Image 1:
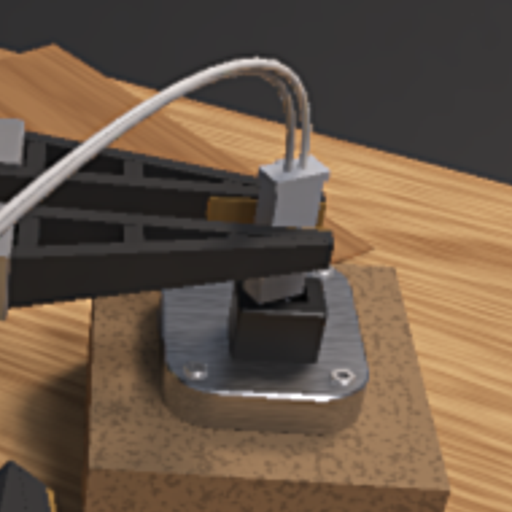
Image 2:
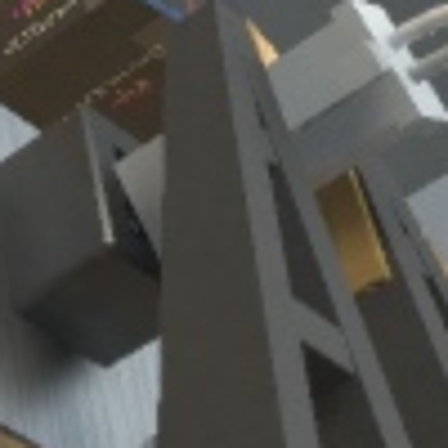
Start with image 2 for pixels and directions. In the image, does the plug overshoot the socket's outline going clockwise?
No.
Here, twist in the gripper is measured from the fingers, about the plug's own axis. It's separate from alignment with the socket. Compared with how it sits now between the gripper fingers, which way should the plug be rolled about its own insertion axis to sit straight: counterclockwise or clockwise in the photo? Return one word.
clockwise
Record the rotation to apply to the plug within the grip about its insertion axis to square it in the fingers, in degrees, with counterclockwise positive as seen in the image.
-27°
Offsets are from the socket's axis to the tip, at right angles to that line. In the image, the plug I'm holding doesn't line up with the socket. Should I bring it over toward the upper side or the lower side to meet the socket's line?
upper
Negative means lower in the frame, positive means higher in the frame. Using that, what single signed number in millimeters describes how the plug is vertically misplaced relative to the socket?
-1.2 mm
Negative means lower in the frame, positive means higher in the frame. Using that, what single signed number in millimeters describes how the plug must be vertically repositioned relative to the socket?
+1.2 mm
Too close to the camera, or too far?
Too close.
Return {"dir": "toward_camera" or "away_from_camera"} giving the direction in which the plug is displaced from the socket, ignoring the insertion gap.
{"dir": "toward_camera"}
